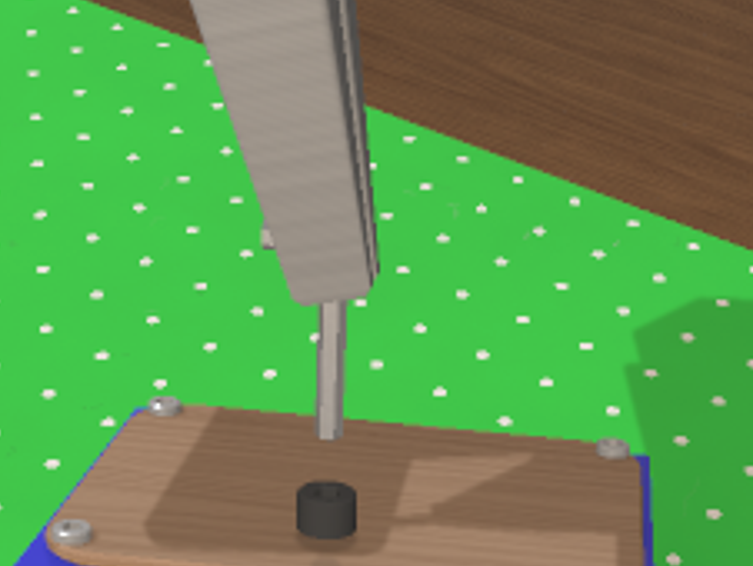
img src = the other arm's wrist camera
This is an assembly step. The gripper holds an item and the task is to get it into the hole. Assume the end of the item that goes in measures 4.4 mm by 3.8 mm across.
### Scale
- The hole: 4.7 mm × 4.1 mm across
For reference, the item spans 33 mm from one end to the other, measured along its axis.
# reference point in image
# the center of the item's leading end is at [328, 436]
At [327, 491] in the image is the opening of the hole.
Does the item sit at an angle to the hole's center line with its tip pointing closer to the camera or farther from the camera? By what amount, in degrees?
0 degrees
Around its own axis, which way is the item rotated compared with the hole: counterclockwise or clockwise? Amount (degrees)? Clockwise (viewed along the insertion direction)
Unclear from this view: somewhere between 19 degrees clockwise and 37 degrees counterclockwise. I'd look again from closer, or from another side.
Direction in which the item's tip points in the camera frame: [-0.06, 0.86, 0.50]
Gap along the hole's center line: 0.92 cm
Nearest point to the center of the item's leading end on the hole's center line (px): [328, 436]
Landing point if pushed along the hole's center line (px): [326, 491]
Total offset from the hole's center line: 0.01 cm
